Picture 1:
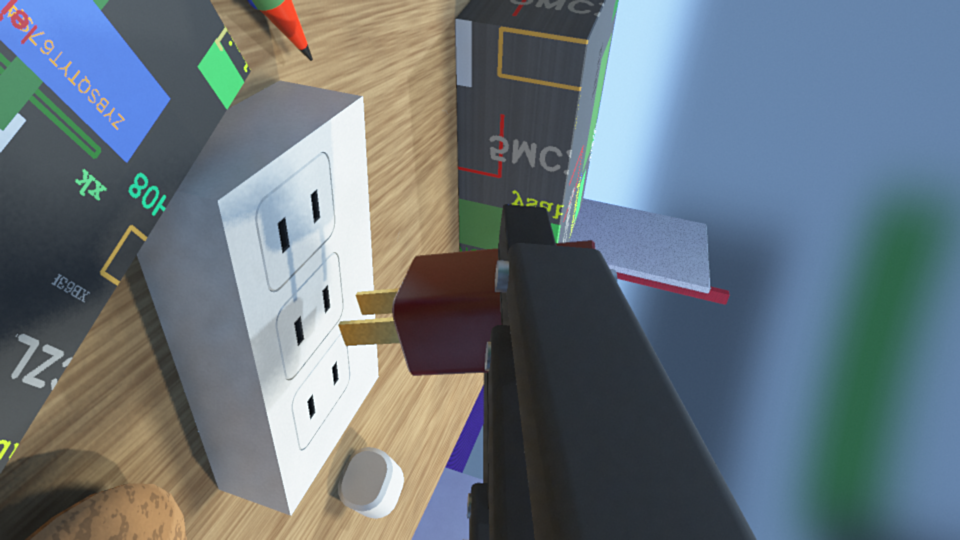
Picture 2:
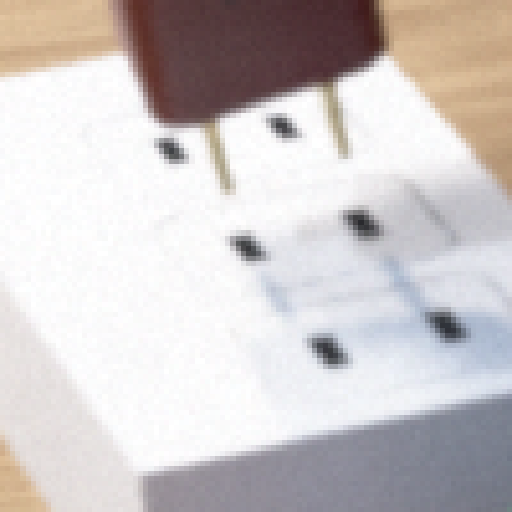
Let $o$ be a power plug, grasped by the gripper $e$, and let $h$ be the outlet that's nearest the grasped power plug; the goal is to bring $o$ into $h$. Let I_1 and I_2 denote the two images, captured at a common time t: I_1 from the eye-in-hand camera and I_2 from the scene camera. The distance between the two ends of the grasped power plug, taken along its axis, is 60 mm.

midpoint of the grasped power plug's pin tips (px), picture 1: (350, 318)
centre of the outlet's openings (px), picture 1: (313, 314)
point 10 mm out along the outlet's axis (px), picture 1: (350, 325)
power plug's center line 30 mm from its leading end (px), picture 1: (469, 310)
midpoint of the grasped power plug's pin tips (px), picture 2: (280, 161)
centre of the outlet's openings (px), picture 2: (305, 235)
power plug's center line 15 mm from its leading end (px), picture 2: (254, 51)
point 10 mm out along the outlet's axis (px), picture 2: (297, 147)
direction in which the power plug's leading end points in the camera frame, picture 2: [0.16, 0.60, 0.78]
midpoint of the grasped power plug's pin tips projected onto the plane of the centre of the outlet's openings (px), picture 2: (288, 240)
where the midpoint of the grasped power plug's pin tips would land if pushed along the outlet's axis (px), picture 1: (317, 309)
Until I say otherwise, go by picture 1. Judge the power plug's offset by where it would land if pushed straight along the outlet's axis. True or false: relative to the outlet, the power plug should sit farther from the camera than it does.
False
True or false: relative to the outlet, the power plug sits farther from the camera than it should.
True
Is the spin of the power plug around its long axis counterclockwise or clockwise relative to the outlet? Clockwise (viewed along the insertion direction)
clockwise
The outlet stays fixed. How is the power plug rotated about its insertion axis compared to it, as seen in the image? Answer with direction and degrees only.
clockwise 4 degrees
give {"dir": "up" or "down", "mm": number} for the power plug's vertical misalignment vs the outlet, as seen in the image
{"dir": "up", "mm": 1.6}
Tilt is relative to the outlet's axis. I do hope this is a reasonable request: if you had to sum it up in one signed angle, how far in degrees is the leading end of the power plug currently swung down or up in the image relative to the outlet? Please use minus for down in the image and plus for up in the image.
-18°
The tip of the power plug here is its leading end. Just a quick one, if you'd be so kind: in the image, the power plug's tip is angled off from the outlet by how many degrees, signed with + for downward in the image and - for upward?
+18°
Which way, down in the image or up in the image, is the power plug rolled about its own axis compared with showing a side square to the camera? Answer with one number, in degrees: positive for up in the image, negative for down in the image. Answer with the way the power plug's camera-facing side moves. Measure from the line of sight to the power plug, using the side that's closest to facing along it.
-34
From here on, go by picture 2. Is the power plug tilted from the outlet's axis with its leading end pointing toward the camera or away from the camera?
away
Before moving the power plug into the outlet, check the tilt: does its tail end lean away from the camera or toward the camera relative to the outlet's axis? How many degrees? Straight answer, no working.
toward, 17°
